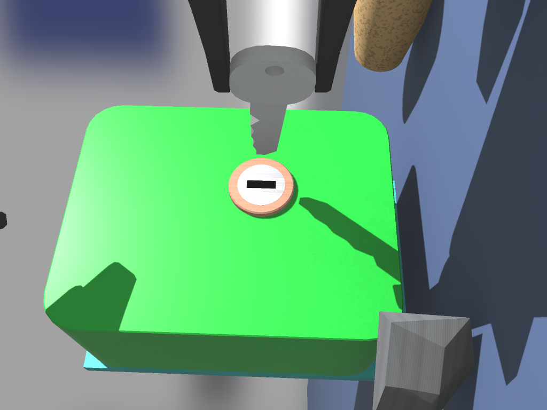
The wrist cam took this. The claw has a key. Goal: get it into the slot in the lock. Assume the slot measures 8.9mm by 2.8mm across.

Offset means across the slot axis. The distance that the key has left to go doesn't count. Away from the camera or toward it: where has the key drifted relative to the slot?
Away from it

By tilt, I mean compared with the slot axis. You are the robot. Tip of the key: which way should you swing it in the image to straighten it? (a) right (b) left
a

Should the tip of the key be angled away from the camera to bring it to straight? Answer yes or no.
no

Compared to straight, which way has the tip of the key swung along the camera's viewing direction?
Away from the camera

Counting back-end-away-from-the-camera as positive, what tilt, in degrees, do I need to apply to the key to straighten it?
12 degrees
